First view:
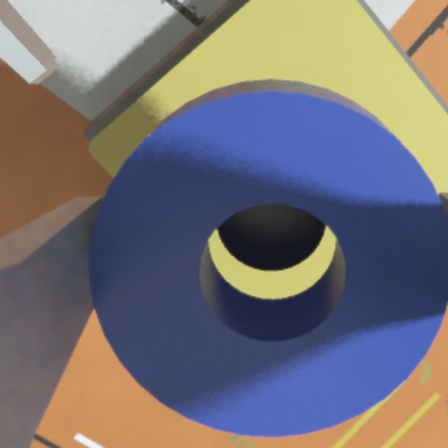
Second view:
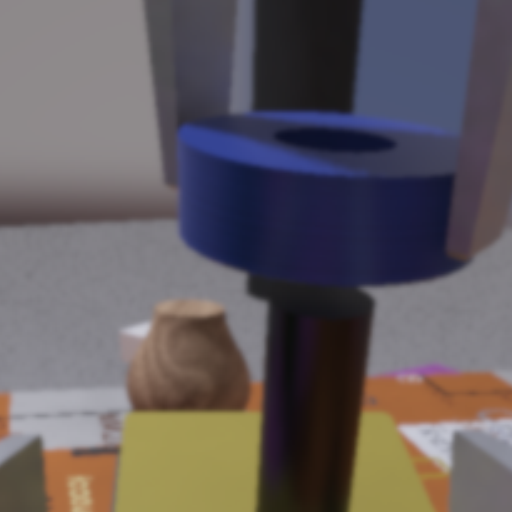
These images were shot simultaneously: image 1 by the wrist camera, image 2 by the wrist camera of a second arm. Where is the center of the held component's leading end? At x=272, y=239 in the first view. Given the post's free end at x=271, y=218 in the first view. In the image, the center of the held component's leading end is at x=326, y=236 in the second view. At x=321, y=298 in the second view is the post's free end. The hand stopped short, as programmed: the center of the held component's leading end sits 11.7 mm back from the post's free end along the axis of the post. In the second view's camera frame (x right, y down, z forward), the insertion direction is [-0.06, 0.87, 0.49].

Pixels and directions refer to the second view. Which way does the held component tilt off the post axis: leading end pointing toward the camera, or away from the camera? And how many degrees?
0°
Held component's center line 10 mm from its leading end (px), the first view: x=272, y=258
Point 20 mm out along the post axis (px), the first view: x=271, y=254
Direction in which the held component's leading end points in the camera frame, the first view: [-0.04, -0.24, 0.97]
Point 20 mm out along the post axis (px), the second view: x=331, y=189
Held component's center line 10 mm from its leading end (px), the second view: x=331, y=179
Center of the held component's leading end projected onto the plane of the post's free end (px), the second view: x=321, y=297
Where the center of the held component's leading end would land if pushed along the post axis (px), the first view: x=272, y=219
